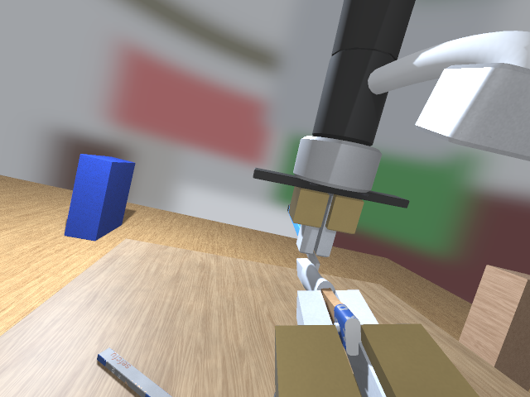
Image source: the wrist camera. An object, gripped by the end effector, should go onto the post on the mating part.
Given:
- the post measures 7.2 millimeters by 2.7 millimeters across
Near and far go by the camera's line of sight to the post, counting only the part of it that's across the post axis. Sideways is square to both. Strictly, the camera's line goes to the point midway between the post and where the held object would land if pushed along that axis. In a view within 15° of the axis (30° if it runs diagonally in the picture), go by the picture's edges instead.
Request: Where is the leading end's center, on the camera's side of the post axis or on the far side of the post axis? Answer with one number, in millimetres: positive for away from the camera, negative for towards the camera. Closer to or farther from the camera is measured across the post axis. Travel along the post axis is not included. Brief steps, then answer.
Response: Leading end at (302, 266), post at (316, 268)
Gap along the axis ≈ 3.1 mm
Pushed straight on, it lands at (301, 264)
Its miss has a component of 8.7 px towards the camera
Scale that way ≈ 1.27 px/mm
Offset = 8.7 / 1.27 = 6.9 mm
=> -6.9

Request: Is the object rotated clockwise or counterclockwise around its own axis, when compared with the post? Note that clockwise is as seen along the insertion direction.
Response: Counterclockwise

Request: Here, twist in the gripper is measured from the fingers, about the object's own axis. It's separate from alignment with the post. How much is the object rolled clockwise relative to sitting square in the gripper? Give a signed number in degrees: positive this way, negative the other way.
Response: -2

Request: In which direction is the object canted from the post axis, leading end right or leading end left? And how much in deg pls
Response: 7 deg left

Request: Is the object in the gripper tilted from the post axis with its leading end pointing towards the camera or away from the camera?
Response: Away
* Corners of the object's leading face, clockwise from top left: (296, 258), (307, 257), (308, 275), (297, 276)
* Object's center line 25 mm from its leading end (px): (311, 280)
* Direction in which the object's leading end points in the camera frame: [-0.05, 0.01, 1.00]
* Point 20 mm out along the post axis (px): (324, 285)
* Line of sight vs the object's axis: 21 deg
